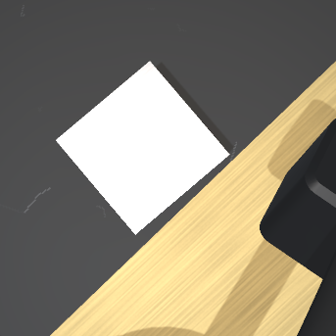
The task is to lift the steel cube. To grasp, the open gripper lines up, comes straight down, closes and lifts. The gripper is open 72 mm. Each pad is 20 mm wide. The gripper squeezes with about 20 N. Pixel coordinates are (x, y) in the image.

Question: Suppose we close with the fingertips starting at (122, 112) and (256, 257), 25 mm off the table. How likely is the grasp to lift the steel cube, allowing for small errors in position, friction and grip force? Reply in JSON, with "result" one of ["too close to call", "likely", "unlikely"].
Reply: {"result": "unlikely"}
